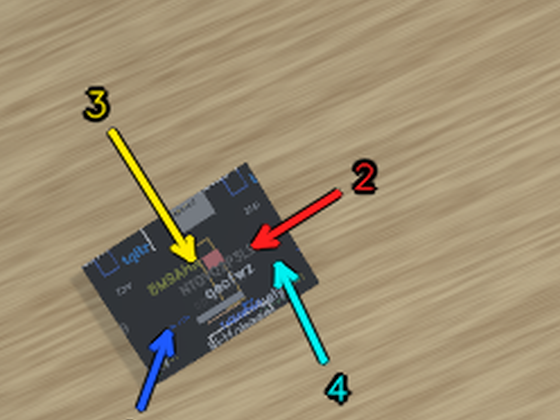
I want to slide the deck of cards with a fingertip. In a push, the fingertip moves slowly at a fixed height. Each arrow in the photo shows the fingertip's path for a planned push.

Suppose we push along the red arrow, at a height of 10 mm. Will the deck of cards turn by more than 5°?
No.
